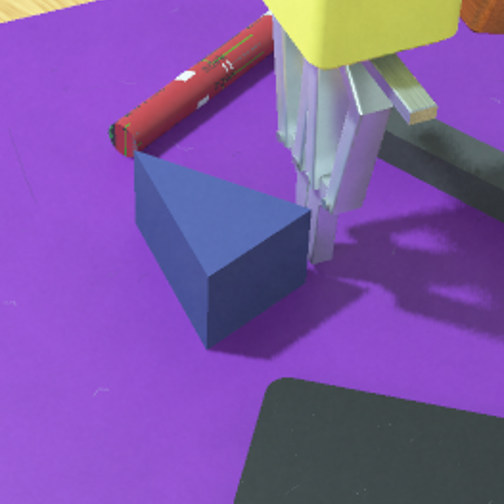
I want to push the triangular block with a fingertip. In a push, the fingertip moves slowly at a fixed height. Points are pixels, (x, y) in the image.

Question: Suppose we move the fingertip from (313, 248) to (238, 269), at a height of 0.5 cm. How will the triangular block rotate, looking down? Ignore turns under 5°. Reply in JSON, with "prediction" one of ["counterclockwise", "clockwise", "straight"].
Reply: {"prediction": "clockwise"}
